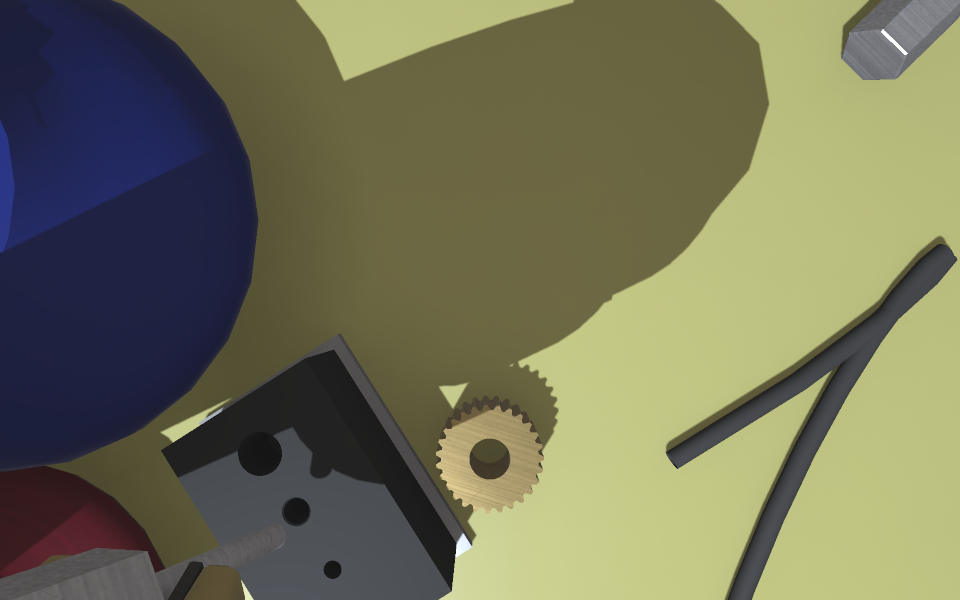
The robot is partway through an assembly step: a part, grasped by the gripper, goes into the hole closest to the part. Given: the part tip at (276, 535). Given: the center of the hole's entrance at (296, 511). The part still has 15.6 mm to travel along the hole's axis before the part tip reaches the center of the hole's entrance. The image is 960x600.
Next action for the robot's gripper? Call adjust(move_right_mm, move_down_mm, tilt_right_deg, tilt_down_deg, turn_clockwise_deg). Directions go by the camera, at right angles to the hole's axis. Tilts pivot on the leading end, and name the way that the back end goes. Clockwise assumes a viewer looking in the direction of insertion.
adjust(-0.9, 0.4, 14, 9, 0)

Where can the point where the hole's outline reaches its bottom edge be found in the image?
(296, 524)

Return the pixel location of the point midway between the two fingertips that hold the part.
(152, 574)

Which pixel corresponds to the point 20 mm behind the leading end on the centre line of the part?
(217, 562)

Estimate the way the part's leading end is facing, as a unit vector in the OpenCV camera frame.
[0.24, 0.16, 0.96]

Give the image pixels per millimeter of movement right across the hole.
3.6

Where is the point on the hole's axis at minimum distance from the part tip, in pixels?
(273, 537)

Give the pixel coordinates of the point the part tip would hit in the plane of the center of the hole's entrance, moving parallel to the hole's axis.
(299, 510)
